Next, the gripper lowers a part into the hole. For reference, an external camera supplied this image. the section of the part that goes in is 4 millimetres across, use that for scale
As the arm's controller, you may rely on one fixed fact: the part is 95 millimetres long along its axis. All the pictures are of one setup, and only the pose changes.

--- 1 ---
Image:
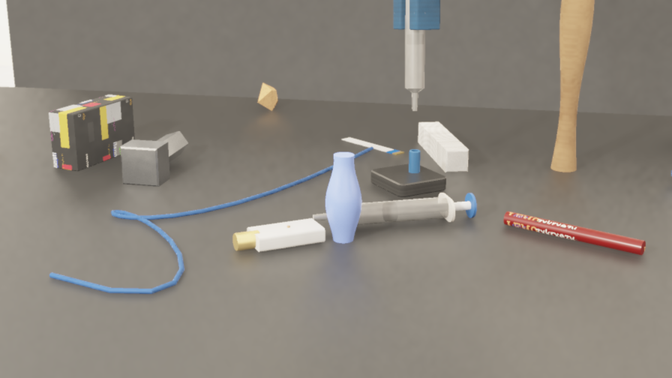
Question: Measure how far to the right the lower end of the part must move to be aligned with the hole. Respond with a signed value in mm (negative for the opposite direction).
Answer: 1
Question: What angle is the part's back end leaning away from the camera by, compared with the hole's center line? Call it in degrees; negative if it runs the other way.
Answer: 6
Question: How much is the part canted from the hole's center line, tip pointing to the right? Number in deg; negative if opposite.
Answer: 2
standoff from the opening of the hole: 26 mm

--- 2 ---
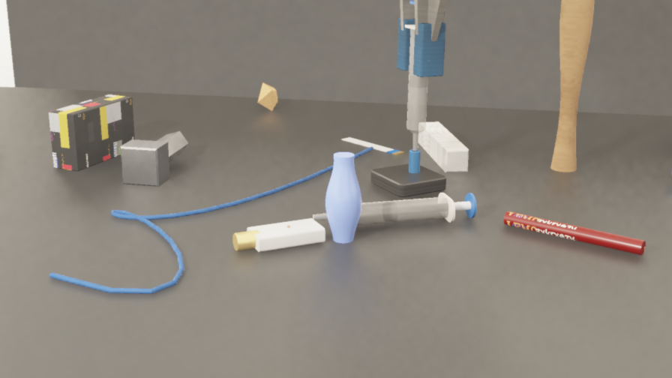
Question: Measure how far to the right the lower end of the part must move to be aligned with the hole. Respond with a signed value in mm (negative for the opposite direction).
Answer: 0
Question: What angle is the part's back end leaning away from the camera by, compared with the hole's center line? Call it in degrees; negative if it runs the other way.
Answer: 0
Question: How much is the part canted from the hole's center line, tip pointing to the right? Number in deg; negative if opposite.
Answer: -1
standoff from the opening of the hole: 0 mm

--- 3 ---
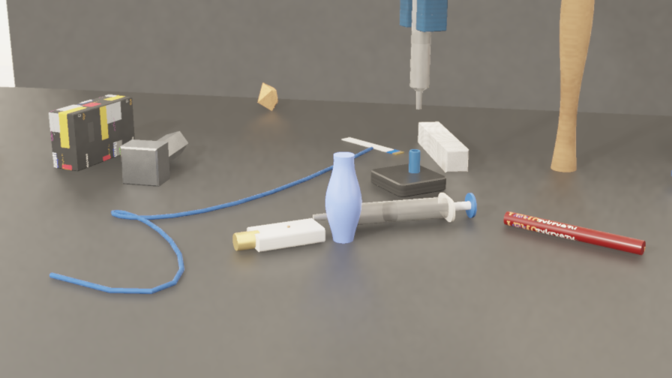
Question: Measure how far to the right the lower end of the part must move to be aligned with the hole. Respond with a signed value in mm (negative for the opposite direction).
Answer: -2
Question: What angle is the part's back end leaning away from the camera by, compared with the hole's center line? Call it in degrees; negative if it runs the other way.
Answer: 0
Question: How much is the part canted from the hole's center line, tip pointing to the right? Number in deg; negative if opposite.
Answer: 0
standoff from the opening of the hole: 27 mm

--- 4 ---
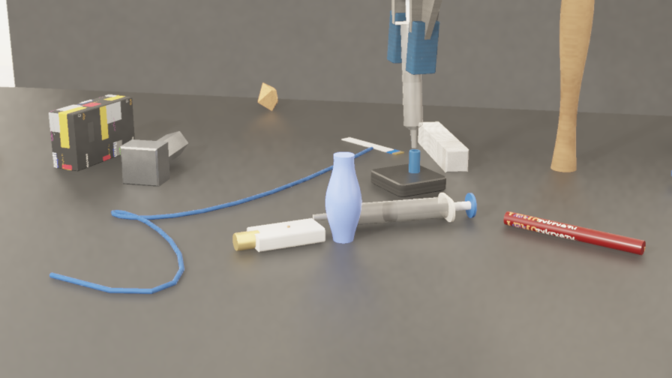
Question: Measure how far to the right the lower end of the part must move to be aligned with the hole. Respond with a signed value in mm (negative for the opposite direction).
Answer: 1
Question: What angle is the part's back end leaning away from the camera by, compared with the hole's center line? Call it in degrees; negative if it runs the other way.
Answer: 7
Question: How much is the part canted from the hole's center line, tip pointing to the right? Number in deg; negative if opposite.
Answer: 4
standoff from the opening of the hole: 3 mm

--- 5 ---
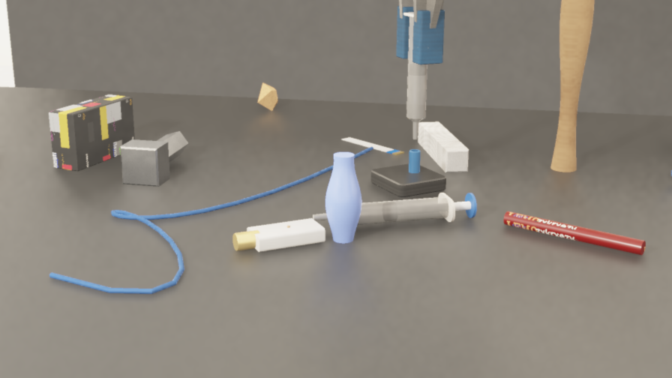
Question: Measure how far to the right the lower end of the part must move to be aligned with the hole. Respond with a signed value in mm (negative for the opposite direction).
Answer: 0
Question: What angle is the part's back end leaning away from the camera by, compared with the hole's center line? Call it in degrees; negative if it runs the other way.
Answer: 0
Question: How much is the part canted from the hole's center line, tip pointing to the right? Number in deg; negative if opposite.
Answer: 0
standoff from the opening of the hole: 8 mm

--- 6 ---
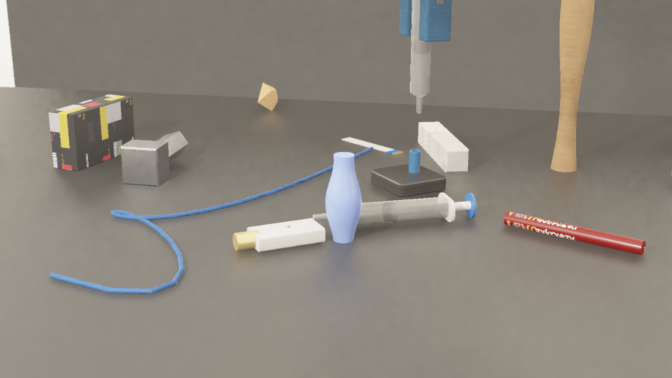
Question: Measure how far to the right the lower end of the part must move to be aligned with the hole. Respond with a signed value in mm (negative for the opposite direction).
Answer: -2
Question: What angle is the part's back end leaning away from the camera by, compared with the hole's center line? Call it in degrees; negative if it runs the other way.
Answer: -12
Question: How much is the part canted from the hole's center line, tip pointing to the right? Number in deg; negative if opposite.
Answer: 0
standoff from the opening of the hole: 24 mm

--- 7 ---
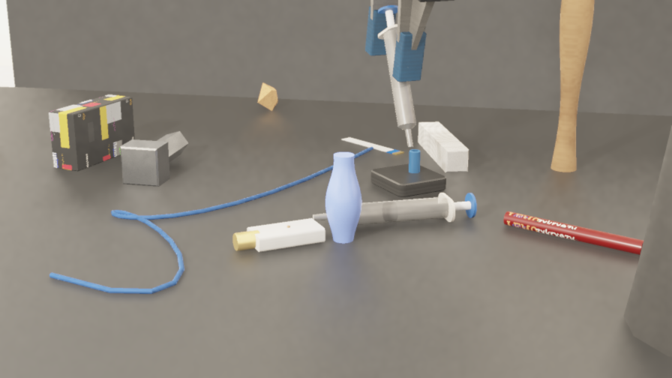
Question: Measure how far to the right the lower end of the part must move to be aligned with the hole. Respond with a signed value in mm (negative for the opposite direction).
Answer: 3
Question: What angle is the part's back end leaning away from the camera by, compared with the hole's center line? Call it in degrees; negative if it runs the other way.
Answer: 26
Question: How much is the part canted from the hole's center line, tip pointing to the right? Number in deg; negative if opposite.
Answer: 11
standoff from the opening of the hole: 1 mm

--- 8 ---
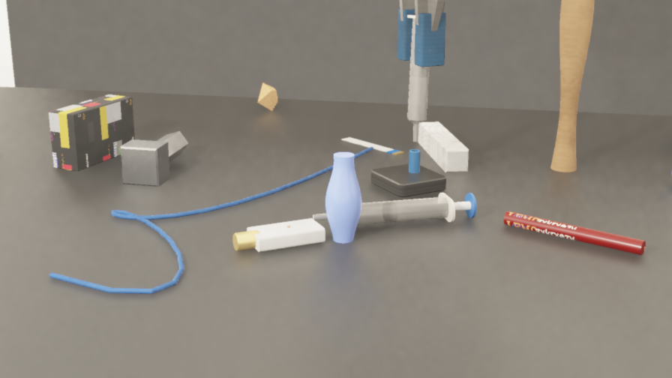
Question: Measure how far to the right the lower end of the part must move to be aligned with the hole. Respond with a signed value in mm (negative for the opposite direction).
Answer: 0
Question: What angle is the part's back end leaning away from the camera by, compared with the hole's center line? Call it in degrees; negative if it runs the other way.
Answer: 4
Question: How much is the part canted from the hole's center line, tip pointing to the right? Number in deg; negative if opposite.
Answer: -1
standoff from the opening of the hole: 6 mm
